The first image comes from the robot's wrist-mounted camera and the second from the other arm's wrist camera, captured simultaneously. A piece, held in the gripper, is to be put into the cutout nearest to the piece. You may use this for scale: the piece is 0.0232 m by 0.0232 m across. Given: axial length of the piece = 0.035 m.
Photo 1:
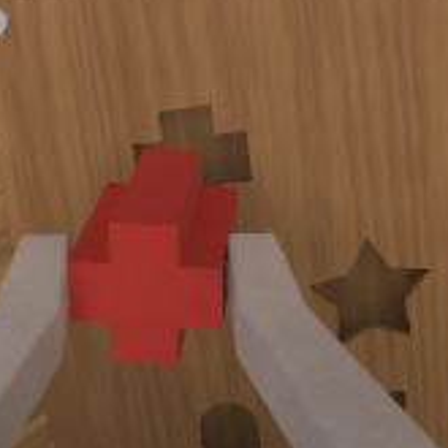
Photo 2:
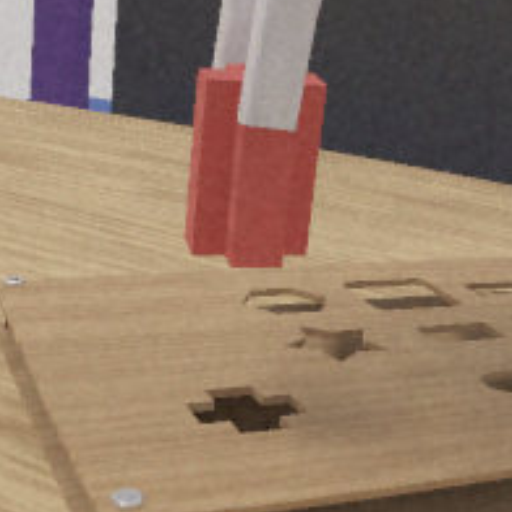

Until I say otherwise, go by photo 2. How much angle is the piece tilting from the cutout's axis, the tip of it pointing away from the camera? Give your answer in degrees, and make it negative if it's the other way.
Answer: 5
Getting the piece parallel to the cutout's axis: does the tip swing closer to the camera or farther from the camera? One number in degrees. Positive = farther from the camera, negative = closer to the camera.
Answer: -5
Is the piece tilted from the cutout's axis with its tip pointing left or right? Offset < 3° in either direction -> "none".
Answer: none
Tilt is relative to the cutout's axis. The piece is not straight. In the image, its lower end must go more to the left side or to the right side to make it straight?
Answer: right
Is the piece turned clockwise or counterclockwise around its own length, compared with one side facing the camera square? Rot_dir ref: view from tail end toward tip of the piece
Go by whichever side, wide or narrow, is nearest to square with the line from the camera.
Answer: counterclockwise
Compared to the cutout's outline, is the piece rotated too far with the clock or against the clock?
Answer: with
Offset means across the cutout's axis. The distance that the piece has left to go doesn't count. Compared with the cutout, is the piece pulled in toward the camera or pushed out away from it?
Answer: Pulled in
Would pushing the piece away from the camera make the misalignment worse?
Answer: No
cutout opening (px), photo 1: [192, 162]
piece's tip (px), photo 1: [172, 211]
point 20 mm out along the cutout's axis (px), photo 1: [191, 194]
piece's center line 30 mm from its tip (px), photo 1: [148, 282]
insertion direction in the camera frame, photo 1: [0.04, -0.18, 0.98]
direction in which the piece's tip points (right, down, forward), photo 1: [0.13, -0.20, 0.97]
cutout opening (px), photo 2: [246, 408]
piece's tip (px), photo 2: [244, 246]
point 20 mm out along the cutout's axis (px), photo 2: [250, 320]
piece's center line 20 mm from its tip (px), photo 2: [254, 151]
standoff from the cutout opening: 36.8 mm
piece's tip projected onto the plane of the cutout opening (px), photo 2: [236, 414]
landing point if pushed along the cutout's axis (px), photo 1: [177, 150]
